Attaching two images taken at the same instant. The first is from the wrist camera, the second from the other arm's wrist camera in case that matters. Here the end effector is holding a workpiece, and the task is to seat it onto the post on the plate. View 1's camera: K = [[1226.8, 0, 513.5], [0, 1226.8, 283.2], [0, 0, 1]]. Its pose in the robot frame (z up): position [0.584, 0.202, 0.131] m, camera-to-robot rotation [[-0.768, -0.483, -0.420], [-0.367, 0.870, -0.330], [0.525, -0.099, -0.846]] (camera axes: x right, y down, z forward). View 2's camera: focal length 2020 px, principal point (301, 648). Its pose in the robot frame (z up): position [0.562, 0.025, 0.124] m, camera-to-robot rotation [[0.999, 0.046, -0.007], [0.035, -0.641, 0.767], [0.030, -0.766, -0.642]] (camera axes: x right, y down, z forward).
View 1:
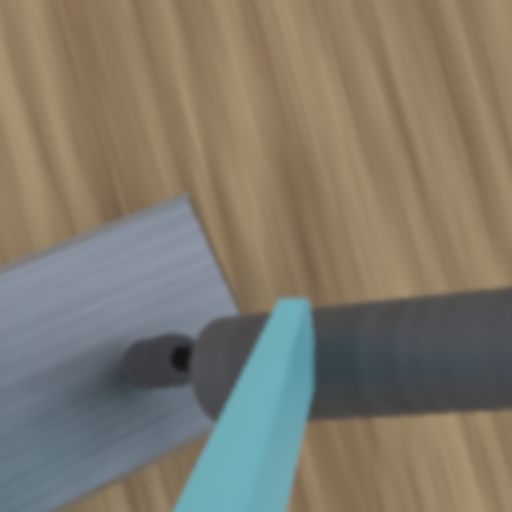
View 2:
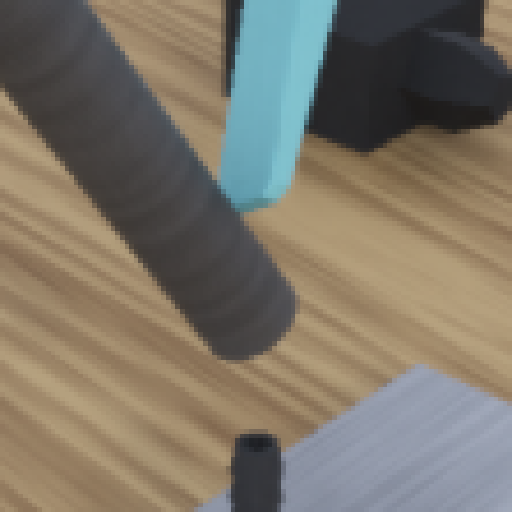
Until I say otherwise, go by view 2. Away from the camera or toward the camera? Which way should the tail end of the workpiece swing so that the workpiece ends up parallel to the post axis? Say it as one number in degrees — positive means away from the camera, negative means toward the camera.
17
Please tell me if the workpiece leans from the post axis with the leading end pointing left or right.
Right
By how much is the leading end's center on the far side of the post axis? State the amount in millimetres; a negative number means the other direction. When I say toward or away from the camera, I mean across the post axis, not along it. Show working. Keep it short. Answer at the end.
View 2: leading end at (253, 321), post at (257, 443)
View 1: leading end at (224, 371), post at (184, 358)
Let g be the gap along the axis, d the offset away from view 2's camera, and s the offset to the right in view 2
s ≈ -0.6 mm
In view 2 it looks 10.9 mm out along the axis: 0.83 g + 0.56 d = 10.9
In view 1 it looks 1.6 mm across the axis (down is positive): 0.83 d - 0.56 s = 1.6
Solving: g = 12.1 mm, d = 1.5 mm
Answer: 1.5
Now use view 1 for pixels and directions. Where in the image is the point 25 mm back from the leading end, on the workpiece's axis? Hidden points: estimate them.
(484, 350)
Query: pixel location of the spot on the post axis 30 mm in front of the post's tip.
(306, 339)
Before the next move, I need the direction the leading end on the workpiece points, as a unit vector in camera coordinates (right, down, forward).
[-0.90, 0.10, 0.43]
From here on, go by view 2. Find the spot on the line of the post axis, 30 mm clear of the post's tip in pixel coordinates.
(263, 146)
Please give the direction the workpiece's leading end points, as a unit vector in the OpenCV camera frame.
[0.45, 0.49, 0.75]
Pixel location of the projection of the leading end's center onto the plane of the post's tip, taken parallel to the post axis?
(251, 433)
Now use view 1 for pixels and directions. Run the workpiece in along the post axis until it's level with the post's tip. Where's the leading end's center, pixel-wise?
(182, 376)
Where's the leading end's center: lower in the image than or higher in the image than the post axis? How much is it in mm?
Lower, 1.6 mm
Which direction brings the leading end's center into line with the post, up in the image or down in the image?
Up
